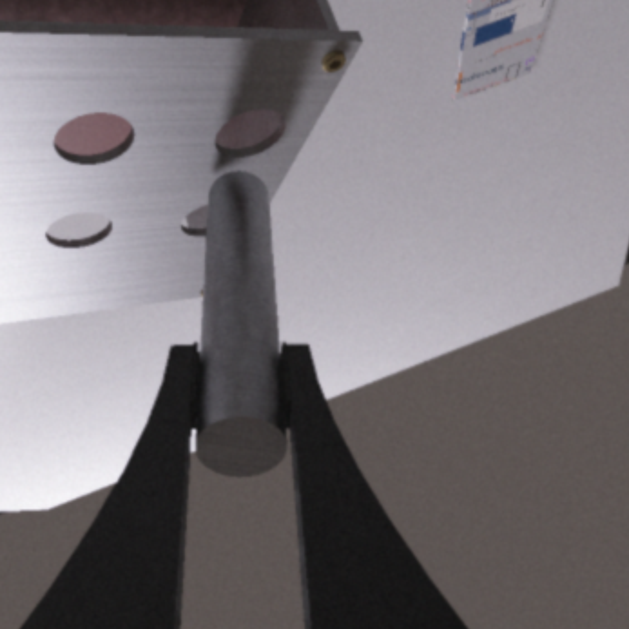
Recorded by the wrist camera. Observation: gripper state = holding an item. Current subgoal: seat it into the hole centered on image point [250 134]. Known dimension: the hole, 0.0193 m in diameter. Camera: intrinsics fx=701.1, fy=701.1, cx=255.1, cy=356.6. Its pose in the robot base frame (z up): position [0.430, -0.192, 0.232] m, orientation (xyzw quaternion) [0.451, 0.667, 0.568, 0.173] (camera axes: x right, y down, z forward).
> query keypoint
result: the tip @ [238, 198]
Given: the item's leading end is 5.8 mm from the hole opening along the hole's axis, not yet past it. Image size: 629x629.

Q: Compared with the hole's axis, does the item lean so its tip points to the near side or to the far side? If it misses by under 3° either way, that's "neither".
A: far side

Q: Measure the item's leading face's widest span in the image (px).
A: 61 px

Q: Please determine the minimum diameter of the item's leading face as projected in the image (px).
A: 54 px

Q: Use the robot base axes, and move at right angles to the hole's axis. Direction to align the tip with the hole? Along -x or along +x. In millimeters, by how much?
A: -x, 20 mm

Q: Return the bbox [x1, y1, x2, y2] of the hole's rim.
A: [214, 109, 285, 157]

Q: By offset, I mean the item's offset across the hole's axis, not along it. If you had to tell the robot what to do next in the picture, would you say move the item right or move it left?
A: I'd say move it right.

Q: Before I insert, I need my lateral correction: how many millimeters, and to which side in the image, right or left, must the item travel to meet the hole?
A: 8 mm, right

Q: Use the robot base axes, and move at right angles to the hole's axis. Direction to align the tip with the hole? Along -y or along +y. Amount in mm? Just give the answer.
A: -y, 7 mm

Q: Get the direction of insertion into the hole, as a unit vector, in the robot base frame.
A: [0.00, 0.00, -1.00]

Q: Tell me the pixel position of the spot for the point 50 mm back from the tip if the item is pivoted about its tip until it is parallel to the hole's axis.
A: [290, 359]

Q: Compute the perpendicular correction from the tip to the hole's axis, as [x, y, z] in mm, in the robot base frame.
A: [-19.5, -6.7, 0.0]

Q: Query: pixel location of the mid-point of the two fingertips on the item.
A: [240, 356]

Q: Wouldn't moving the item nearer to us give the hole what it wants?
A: Yes

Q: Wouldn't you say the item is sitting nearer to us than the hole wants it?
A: No

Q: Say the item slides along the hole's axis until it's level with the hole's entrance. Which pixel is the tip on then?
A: [233, 181]

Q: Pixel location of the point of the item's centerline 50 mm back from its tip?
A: [239, 307]

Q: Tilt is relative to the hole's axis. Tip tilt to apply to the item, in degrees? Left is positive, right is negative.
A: +8°

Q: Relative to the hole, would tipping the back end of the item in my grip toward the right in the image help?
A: Yes
